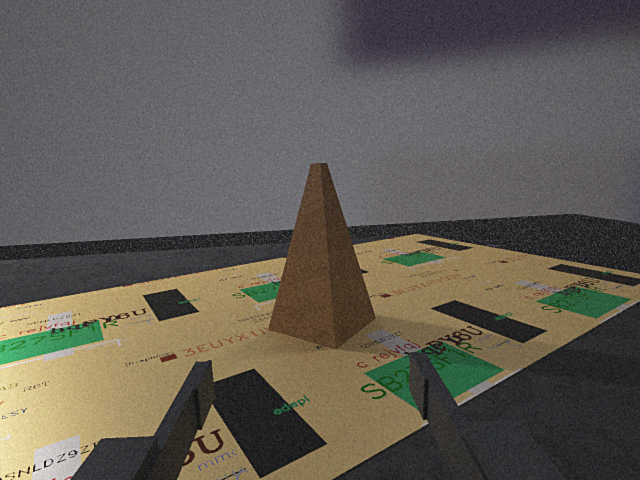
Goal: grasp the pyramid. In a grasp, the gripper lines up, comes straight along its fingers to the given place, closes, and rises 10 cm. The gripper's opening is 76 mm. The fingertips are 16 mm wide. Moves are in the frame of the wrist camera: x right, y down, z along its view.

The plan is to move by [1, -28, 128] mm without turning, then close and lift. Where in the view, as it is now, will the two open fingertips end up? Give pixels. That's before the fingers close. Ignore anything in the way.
[264, 275] and [369, 271]

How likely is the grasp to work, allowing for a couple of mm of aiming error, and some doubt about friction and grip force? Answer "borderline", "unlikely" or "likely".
likely

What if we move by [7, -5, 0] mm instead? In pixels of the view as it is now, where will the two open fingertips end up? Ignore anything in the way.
[231, 365] and [426, 357]

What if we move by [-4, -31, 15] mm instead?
[215, 293] and [392, 287]

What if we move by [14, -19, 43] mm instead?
[266, 307] and [416, 302]

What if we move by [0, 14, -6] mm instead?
[209, 420] and [412, 411]
